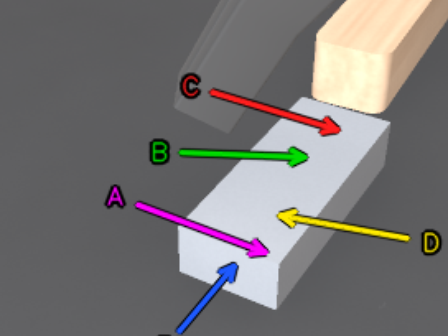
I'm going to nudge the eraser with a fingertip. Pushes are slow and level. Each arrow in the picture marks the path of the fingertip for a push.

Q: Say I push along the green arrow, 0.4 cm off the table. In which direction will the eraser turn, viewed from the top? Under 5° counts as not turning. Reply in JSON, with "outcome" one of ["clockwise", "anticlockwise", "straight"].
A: {"outcome": "clockwise"}
